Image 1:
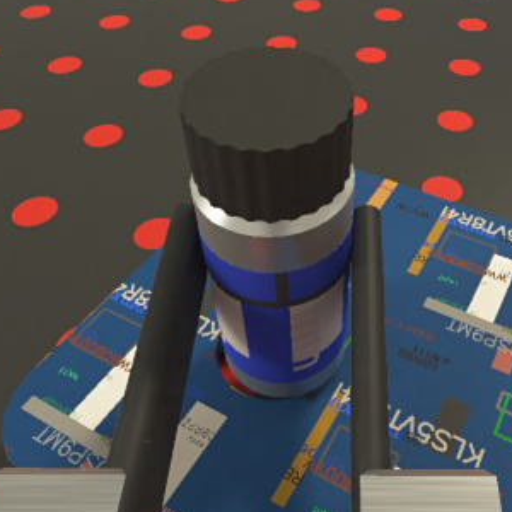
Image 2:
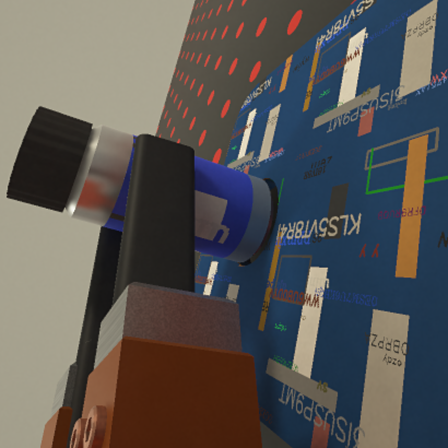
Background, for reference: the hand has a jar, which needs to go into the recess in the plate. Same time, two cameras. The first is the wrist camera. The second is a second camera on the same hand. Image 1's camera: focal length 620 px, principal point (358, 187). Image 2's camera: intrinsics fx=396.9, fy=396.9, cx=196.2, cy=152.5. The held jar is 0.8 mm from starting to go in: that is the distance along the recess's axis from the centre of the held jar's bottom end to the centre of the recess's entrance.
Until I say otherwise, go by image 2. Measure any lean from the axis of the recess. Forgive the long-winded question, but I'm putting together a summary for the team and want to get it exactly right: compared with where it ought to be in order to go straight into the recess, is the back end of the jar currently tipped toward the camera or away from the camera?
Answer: Toward
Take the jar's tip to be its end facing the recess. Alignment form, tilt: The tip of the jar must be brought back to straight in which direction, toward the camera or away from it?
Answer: The tip must be brought back 3° toward the camera.
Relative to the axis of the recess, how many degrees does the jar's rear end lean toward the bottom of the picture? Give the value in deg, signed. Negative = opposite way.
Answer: 2
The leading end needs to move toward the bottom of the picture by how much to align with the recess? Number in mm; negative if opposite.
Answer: -0.2
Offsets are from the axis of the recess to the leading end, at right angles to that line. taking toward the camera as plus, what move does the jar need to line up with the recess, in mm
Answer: -1.9 mm
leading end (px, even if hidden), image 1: (286, 346)
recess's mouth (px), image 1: (279, 342)
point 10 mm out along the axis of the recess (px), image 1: (276, 310)
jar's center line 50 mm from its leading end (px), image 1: (271, 150)
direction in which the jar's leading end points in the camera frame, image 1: [-0.04, 0.71, 0.71]
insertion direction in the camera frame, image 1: [-0.02, 0.75, 0.66]
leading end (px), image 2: (253, 221)
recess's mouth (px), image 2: (253, 220)
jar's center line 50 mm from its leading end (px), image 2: (66, 164)
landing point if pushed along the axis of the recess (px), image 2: (256, 222)
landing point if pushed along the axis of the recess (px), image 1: (286, 348)
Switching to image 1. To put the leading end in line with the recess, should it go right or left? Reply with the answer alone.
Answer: left
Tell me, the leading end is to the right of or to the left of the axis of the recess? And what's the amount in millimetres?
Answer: right, 1.1 mm
